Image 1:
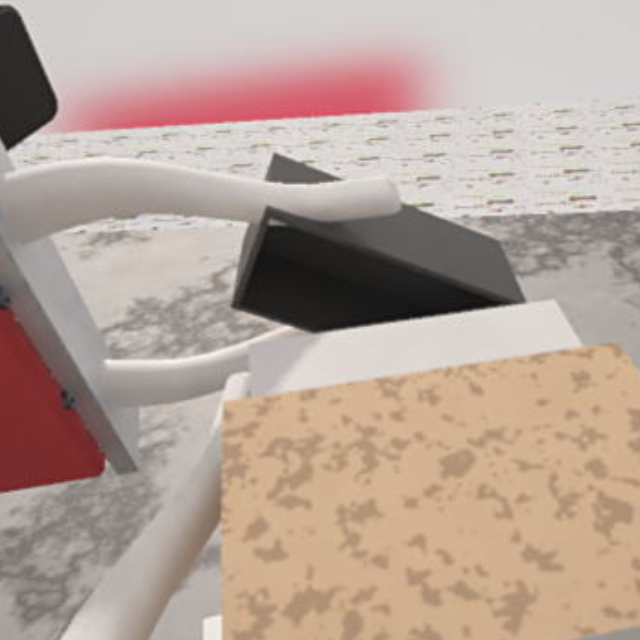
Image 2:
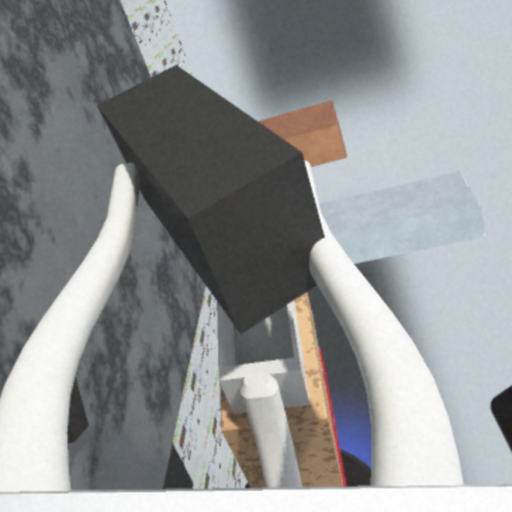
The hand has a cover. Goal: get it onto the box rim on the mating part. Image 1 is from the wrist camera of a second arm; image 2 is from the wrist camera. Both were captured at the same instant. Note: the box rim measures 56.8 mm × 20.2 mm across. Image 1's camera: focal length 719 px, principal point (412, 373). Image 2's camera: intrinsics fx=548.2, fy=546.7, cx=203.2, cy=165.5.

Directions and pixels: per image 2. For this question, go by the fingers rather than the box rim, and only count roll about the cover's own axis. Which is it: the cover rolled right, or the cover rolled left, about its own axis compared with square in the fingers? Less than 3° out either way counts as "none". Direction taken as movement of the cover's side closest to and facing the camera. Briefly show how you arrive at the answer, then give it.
Across its leading end, its midline runs from (184, 255) to (263, 207)
Square in the fingers, that would run from (180, 241) to (270, 220)
So it's rolled about 26° right
=> right
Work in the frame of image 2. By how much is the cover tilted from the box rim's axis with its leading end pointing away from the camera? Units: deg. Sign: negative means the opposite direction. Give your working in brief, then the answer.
If it were straight, the cover would be seen about 44° from end-on
It's seen about 49° from end-on
Its rear end leans 49 - 44 = 5° away from the camera, so its leading end points towards the camera
=> -5
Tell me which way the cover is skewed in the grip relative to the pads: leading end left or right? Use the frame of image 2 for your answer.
right
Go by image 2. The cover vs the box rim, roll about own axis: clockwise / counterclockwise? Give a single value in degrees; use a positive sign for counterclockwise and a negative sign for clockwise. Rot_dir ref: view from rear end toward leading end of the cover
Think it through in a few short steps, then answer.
Across its leading end, its midline runs from (184, 255) to (263, 207)
Matched to the box rim, that would run from (180, 241) to (270, 220)
So it's rolled about 27° counterclockwise
=> 27
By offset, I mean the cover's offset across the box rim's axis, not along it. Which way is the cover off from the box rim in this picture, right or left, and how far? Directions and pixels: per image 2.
Left, 2.8 mm
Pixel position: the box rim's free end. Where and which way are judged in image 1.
(407, 363)
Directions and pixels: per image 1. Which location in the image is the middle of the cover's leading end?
(383, 307)
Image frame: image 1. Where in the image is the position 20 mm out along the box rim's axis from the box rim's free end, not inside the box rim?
(389, 304)
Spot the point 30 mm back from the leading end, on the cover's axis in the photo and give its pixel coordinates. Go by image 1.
(374, 245)
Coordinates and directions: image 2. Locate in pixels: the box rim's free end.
(251, 280)
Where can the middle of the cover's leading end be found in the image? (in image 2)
(224, 231)
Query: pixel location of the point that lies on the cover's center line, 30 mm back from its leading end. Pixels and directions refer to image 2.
(185, 136)
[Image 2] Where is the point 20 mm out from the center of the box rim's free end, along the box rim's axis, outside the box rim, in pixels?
(236, 233)
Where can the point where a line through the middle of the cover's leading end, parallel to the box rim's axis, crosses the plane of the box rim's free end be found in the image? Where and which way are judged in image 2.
(242, 285)
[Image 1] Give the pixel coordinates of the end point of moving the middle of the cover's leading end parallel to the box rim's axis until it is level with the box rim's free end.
(402, 374)
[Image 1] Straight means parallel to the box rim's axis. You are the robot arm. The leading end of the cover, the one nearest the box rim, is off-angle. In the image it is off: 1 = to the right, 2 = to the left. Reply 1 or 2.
2
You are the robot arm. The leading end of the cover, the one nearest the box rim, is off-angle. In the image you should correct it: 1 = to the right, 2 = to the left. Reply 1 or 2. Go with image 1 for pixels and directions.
1
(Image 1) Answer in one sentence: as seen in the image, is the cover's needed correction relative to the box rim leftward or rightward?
Its needed correction is rightward.
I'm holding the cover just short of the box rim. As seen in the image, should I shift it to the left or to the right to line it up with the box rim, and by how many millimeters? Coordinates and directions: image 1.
To the right, 1.5 mm
